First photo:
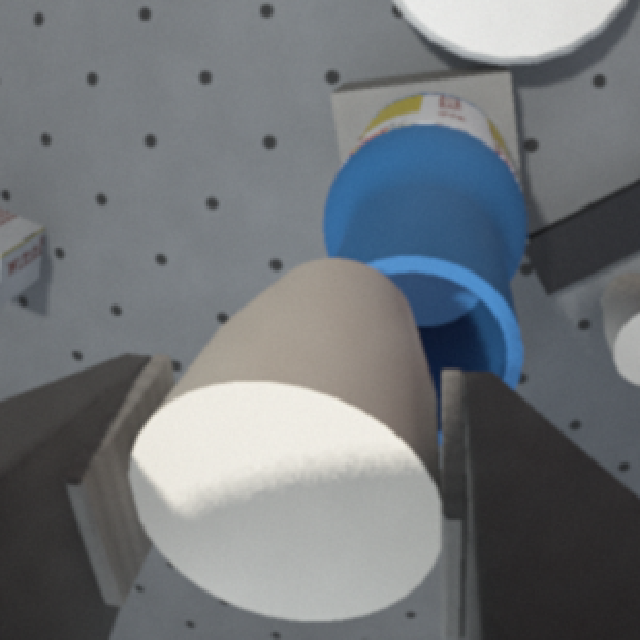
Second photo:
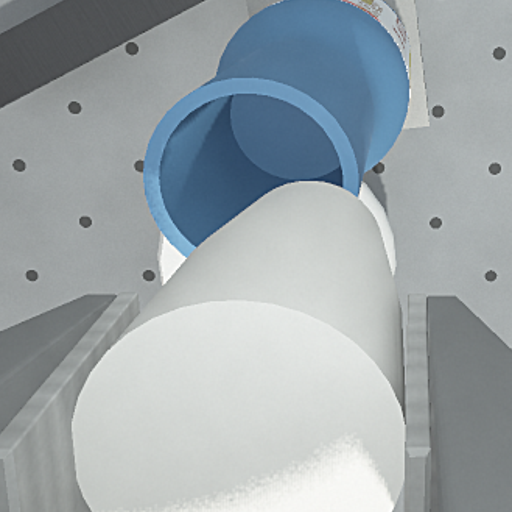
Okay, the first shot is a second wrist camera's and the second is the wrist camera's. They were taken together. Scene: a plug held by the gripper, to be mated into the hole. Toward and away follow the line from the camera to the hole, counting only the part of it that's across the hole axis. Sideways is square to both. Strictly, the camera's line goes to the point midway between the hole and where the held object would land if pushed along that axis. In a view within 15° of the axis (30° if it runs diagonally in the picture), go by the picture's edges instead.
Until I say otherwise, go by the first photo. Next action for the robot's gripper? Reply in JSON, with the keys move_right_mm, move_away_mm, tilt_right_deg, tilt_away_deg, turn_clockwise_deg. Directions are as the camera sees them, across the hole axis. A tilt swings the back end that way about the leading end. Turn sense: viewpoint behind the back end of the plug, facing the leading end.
{"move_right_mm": 12.3, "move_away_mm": 6.2, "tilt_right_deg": 0, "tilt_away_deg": 0, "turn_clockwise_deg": 0}
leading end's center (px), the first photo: [338, 329]
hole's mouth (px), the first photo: [413, 358]
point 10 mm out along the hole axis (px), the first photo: [410, 389]
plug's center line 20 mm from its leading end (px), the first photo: [316, 399]
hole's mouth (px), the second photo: [251, 182]
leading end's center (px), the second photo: [311, 249]
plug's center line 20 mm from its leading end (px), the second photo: [287, 318]
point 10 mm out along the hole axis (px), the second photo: [235, 205]
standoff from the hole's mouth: 7.3 mm
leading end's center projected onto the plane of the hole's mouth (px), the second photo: [317, 230]
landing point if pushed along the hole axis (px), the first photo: [344, 309]
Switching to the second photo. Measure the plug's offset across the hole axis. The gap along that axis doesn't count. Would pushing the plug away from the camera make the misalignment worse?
Yes
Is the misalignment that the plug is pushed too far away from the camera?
Yes
